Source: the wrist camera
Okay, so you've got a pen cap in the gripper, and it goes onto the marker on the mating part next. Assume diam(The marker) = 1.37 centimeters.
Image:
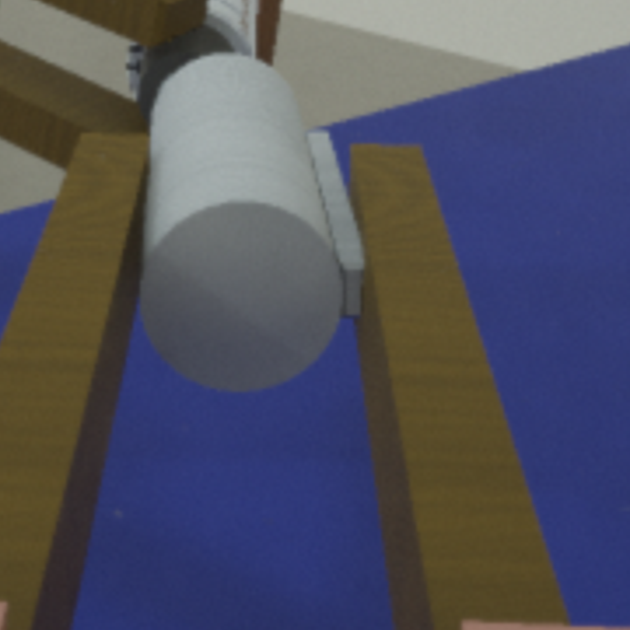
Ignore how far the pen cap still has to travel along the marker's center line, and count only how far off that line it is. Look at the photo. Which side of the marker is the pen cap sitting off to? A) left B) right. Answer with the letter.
B
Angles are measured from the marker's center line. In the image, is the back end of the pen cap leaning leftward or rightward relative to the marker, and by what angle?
Rightward, 3°
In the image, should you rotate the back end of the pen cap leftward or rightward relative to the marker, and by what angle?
Leftward, 3°
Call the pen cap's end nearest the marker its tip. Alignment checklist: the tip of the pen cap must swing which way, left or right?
right
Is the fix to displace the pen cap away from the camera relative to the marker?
Yes
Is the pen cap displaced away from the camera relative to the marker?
No
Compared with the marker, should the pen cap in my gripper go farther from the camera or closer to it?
It should go farther from the camera.
